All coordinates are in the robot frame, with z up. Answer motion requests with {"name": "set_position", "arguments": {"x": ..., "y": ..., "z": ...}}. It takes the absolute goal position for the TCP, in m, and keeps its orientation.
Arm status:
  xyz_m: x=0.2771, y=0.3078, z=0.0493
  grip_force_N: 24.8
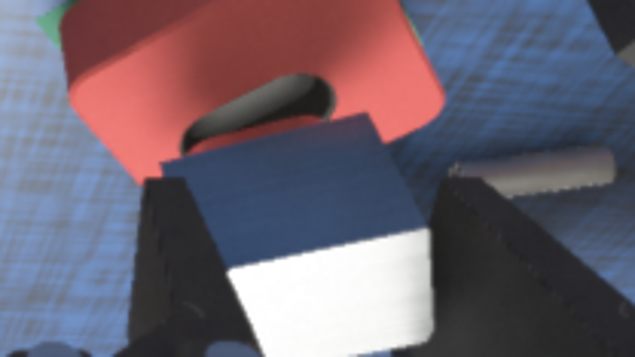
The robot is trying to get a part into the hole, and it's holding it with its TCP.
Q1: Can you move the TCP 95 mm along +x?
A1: {"name": "set_position", "arguments": {"x": 0.3721, "y": 0.3078, "z": 0.0493}}
